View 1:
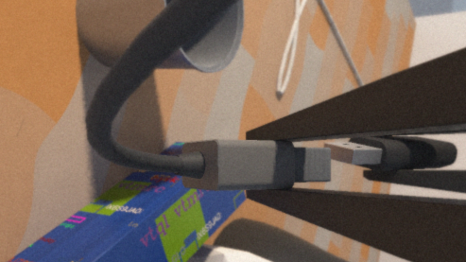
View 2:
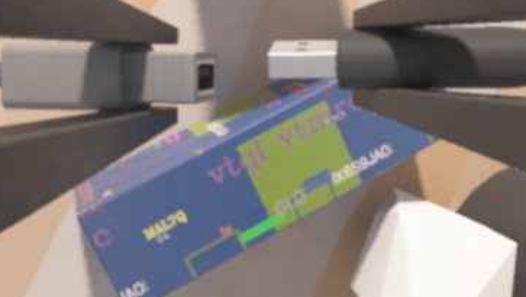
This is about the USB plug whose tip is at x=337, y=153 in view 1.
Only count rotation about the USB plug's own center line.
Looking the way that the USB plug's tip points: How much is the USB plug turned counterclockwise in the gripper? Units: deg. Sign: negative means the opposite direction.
+11.9

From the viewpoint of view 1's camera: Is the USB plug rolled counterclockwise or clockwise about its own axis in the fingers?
Clockwise

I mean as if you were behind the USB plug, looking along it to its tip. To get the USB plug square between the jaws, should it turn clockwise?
Yes
